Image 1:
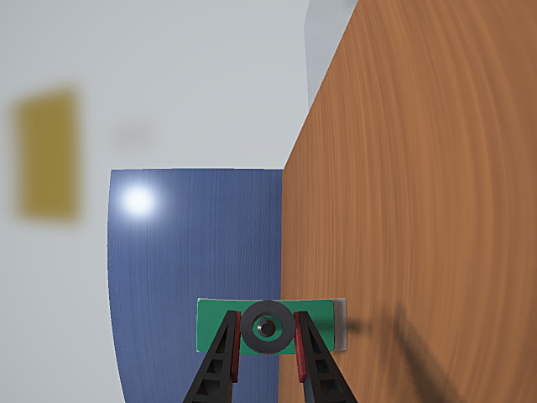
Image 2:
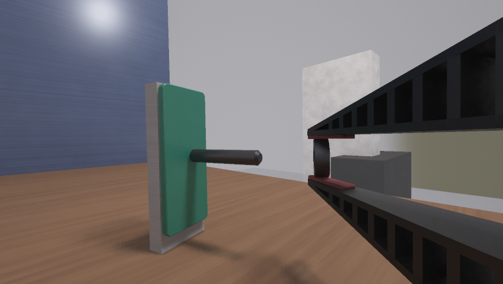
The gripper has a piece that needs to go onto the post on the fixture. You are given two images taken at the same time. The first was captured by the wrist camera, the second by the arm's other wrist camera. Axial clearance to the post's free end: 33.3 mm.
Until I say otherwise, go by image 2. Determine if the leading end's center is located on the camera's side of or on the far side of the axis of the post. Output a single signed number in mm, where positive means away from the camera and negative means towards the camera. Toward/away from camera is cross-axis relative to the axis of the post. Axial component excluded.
2
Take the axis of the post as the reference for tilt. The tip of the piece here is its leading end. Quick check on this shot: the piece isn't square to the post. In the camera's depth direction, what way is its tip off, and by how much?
Toward the camera, 14°
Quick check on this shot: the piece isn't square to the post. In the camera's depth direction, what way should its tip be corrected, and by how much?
Away from the camera, 14°
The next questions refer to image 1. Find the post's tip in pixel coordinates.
(266, 328)
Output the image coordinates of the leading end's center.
(267, 329)
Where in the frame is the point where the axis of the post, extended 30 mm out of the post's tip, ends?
(269, 334)
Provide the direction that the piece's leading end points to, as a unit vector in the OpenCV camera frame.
[-0.03, 0.60, 0.80]
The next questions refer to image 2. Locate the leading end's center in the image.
(313, 157)
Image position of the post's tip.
(260, 157)
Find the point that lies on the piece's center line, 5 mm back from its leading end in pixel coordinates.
(322, 157)
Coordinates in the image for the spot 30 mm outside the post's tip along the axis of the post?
(307, 159)
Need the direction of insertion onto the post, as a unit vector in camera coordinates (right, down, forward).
[-0.88, 0.00, 0.48]
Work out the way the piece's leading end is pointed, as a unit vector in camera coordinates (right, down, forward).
[-0.97, 0.02, 0.25]
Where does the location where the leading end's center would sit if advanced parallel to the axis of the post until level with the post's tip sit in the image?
(262, 156)
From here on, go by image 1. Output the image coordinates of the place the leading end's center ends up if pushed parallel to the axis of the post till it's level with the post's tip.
(264, 324)
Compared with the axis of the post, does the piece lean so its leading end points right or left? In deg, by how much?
0 degrees
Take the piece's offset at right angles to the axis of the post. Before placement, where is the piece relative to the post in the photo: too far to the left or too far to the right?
It's too far to the left.
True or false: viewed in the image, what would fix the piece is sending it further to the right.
True
